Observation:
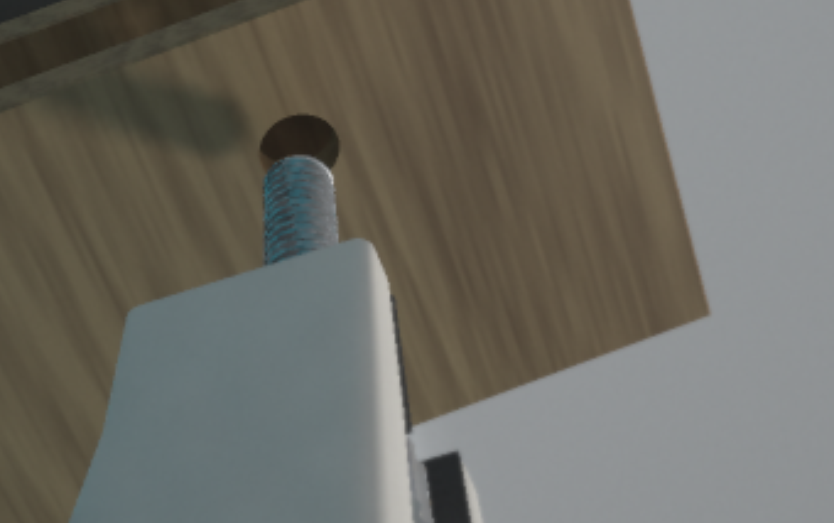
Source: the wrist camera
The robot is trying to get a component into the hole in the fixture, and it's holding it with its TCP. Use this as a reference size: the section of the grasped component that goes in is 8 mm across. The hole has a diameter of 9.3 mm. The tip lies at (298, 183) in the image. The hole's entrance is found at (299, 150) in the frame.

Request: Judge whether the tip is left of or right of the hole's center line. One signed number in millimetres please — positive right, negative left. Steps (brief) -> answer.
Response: Tip at (298, 183), hole at (299, 150)
Gap along the axis ≈ 6.3 mm
Pushed straight in, it lands at (290, 153)
Its miss has a component of 10.0 px left
Scale that way ≈ 8.8 px/mm
Offset = 10.0 / 8.8 = 1.1 mm
Answer: -1.1
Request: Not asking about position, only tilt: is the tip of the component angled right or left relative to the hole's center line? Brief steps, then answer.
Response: Tip at (298, 183)
10 mm back along its center line: (300, 237)
If it were straight, that would be at (312, 233)
The difference has a component of 12.5 px left
At about 9.64 px/mm, that's 12.5 / 9.64 = 1.3 mm
Its back end leans asin(1.3 / 10) = 7° that way, so its tip points right
Answer: right
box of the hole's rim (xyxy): [259, 114, 339, 185]
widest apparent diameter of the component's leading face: 70 px
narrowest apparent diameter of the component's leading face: 58 px
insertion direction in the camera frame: [-0.16, -0.40, 0.90]
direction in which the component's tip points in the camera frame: [-0.04, -0.44, 0.90]
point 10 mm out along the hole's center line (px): (313, 197)
